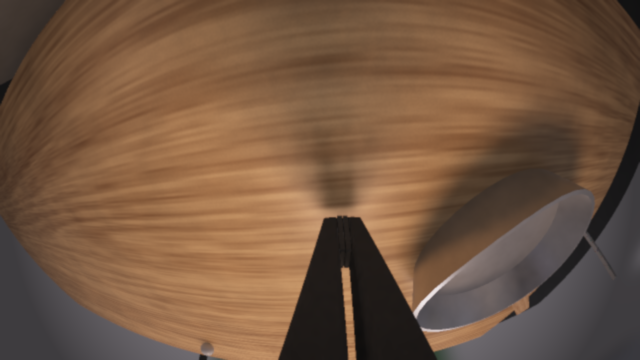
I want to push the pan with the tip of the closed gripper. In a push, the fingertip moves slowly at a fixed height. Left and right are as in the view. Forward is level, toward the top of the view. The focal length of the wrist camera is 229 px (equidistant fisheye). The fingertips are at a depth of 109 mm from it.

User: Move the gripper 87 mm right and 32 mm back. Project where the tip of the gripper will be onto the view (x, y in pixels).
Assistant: (465, 251)

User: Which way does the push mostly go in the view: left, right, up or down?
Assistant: right

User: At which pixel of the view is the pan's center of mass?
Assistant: (502, 259)

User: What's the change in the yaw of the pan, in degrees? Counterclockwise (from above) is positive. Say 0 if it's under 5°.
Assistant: 0

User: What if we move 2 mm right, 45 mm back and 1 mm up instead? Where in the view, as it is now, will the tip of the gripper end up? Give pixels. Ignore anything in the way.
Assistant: (339, 275)

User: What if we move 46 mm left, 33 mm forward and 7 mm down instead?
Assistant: (238, 158)

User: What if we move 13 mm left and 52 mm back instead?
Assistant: (315, 279)
